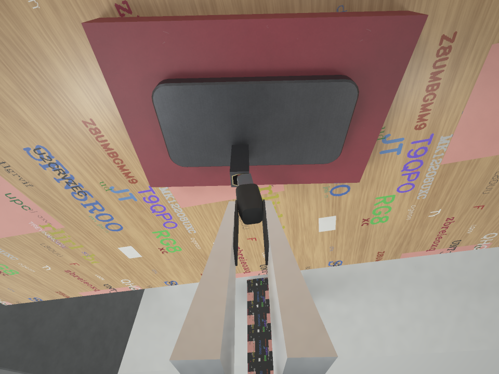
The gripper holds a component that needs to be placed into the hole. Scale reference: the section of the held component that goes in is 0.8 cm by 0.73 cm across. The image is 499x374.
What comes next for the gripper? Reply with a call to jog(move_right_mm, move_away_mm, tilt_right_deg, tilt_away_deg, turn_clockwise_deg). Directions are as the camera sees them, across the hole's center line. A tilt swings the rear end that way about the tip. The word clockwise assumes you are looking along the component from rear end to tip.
jog(-2.3, 1.1, -7, 8, 0)
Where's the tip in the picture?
(244, 179)
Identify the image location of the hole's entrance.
(239, 180)
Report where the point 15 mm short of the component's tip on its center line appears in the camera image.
(248, 196)
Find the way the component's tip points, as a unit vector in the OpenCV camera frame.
[-0.15, -0.57, 0.81]
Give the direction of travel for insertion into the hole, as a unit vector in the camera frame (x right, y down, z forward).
[-0.01, -0.68, 0.73]
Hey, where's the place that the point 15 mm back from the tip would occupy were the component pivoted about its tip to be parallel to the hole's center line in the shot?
(243, 199)
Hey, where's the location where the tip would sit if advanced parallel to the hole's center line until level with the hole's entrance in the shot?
(244, 178)
